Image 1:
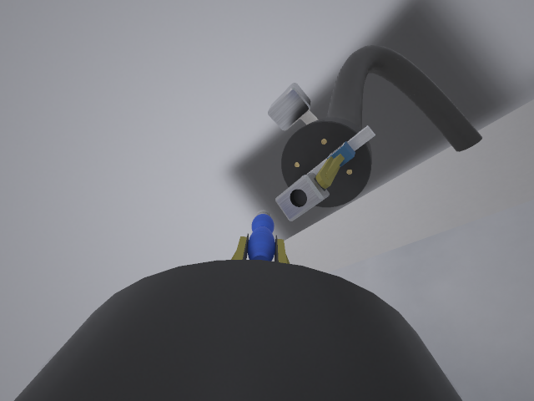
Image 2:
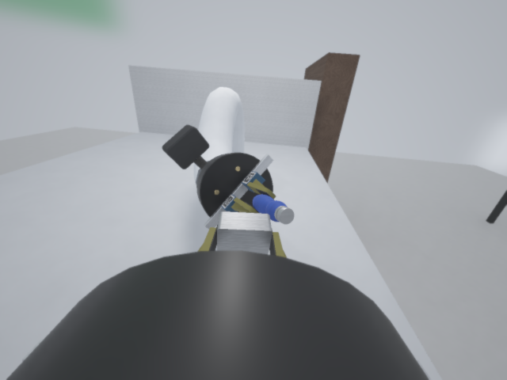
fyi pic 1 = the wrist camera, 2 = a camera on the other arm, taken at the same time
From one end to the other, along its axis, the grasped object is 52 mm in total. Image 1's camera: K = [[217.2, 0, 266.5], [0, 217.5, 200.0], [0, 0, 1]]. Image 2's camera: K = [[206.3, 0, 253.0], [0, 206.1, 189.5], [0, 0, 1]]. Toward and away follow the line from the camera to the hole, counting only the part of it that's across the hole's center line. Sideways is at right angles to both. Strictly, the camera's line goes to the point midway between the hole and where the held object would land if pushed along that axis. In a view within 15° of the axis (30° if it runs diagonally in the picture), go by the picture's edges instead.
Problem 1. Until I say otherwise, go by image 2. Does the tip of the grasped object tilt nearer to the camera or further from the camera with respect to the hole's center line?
Nearer

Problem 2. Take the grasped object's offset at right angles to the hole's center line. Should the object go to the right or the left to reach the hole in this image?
The left

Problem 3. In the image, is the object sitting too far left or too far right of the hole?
Right

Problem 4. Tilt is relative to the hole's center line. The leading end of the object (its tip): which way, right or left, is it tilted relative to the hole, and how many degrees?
Right, 21.2°

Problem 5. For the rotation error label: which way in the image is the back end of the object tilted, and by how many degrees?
Left, 21.2°
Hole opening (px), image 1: (298, 198)
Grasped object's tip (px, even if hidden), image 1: (263, 216)
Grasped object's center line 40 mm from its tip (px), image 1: (261, 249)
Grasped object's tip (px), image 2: (287, 216)
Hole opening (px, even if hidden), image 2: (241, 222)
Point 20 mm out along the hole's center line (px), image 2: (241, 203)
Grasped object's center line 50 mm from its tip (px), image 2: (258, 201)
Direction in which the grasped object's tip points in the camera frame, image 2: [0.35, 0.14, -0.93]
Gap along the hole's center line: 3.2 mm
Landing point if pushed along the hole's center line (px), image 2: (288, 219)
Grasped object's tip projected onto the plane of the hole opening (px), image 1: (265, 215)

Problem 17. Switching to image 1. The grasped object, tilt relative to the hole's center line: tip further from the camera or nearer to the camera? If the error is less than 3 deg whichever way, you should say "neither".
Further

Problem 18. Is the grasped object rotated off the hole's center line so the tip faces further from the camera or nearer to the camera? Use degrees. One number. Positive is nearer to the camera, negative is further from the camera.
-21.5

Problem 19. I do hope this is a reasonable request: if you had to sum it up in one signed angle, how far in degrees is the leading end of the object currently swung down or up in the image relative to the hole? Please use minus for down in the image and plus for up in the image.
+21.8°
